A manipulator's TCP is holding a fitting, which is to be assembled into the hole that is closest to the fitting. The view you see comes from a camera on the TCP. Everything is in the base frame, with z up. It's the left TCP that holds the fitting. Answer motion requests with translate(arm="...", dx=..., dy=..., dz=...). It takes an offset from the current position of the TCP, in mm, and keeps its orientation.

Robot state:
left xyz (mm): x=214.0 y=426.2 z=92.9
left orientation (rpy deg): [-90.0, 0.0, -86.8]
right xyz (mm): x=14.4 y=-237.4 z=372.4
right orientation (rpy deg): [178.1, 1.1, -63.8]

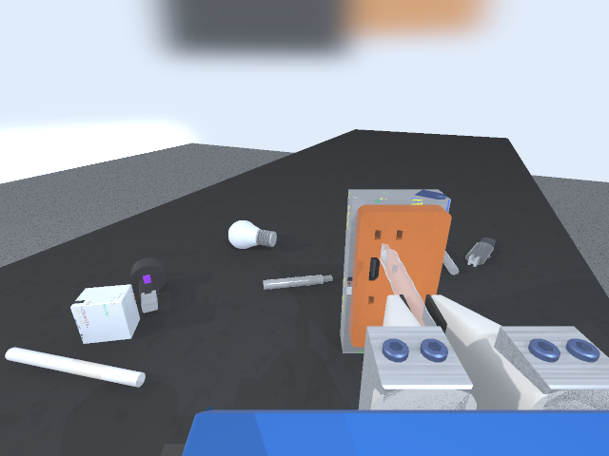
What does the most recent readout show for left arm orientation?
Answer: [-90.0, 0.0, -86.8]

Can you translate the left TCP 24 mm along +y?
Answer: translate(arm="left", dx=0.0, dy=24.0, dz=0.0)
